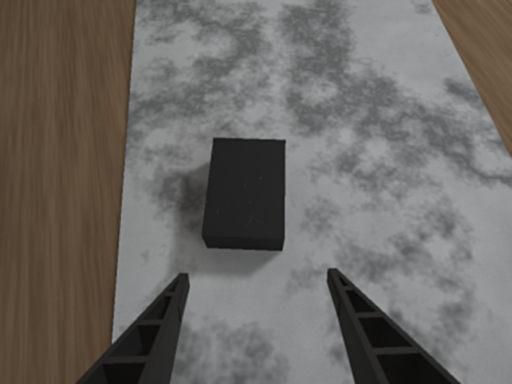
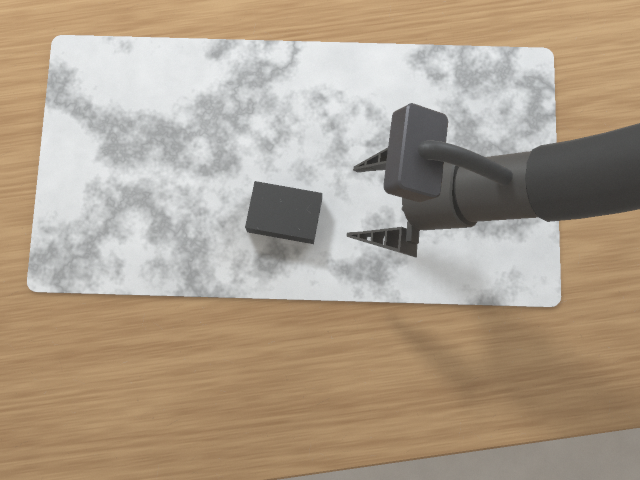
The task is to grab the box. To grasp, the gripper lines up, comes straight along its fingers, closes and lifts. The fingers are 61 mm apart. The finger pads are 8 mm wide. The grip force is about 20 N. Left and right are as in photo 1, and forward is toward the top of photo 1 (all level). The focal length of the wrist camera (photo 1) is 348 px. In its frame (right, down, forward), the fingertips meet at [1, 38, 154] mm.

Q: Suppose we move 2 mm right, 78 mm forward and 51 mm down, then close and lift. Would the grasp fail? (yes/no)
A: yes

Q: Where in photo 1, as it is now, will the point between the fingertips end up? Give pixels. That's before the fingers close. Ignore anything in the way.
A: [261, 178]

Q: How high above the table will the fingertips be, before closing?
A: 13 mm

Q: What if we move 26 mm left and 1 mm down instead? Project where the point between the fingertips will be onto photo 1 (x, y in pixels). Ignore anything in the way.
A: [199, 278]

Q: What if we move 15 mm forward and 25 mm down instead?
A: [258, 260]
